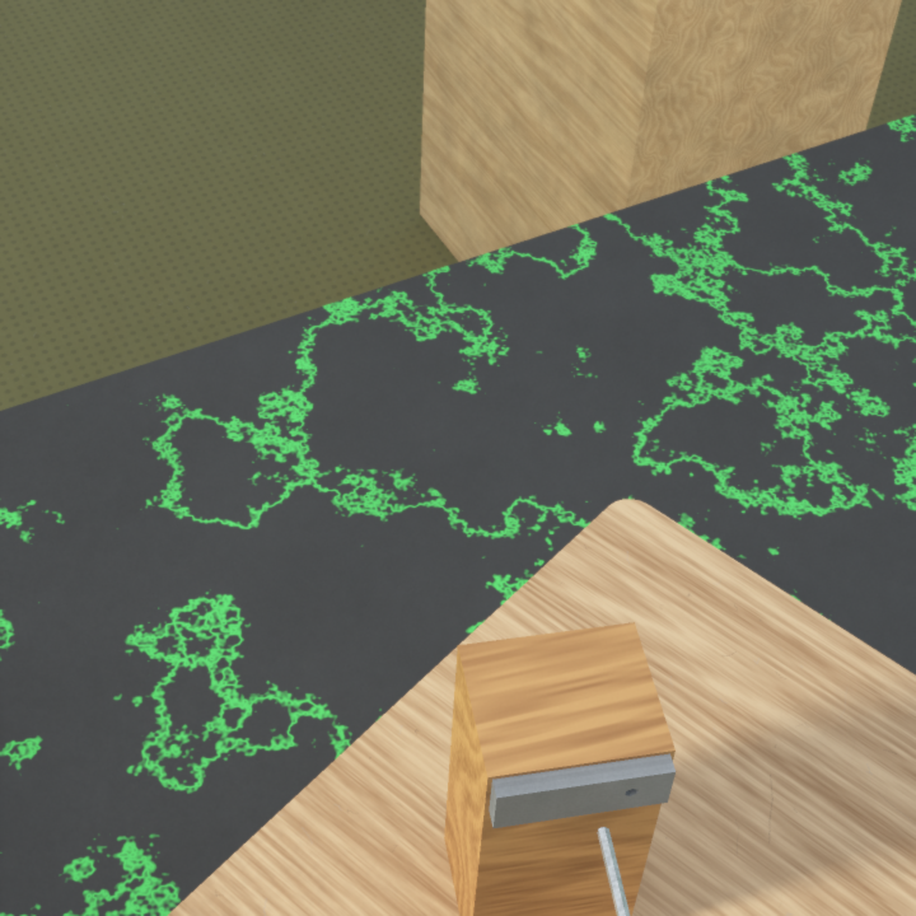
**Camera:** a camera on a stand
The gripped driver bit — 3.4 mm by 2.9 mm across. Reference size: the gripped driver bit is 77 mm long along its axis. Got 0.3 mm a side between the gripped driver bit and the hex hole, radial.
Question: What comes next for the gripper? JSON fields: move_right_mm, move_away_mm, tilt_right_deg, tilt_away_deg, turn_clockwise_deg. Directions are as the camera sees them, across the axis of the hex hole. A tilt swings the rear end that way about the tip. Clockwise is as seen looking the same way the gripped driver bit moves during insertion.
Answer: {"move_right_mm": 10.5, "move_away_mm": 11.5, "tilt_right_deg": 1, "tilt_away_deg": 11, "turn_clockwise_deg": -7}
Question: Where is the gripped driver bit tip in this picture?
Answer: (602, 830)
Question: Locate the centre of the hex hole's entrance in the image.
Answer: (631, 792)
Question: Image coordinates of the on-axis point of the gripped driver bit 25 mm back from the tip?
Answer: (621, 906)
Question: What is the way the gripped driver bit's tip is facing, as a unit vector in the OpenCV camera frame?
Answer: [-0.13, -0.61, 0.78]
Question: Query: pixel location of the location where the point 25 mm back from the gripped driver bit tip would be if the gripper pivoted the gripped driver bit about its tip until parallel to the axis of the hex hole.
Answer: (626, 914)
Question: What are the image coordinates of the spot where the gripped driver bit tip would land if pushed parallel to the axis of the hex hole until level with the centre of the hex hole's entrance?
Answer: (590, 783)
